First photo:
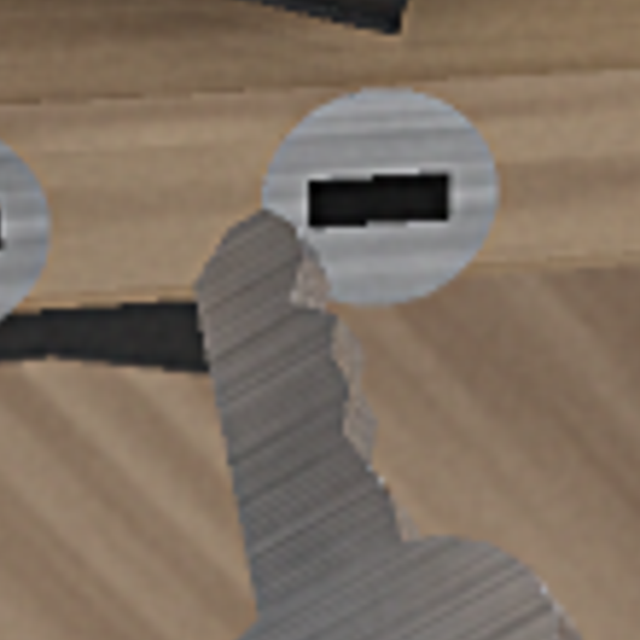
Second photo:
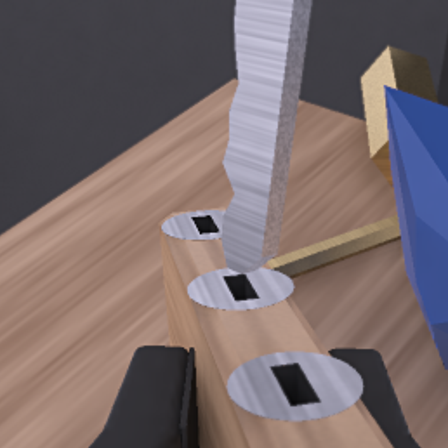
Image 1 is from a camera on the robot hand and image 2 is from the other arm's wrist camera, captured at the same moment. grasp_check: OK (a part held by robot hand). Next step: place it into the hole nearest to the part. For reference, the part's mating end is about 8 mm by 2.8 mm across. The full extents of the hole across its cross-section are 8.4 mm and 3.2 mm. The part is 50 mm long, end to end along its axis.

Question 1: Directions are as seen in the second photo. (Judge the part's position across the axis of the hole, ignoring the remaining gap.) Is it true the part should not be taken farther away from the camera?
No
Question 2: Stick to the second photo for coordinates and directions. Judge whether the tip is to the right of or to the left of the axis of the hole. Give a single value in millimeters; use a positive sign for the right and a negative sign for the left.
0.3
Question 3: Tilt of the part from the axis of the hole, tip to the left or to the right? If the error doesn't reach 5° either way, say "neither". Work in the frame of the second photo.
Left
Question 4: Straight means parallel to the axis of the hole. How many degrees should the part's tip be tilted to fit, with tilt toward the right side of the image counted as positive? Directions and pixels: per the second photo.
8°
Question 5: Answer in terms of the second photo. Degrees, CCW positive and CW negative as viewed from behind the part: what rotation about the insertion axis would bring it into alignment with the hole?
-32°
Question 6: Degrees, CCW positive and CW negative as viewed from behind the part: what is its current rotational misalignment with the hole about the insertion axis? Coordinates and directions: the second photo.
32°
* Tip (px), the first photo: (260, 234)
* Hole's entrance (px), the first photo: (380, 199)
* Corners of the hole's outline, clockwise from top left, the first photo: (308, 179), (451, 170), (451, 219), (309, 229)
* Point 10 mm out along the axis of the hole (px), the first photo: (411, 278)
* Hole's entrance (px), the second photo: (240, 287)
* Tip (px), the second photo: (242, 268)
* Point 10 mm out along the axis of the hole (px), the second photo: (237, 214)
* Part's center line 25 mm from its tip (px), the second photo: (267, 45)
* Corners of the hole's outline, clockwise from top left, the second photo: (222, 276), (245, 274), (259, 298), (235, 301)
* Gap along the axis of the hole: 5.8 mm
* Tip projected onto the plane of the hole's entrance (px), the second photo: (243, 313)
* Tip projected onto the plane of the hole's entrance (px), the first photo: (246, 188)
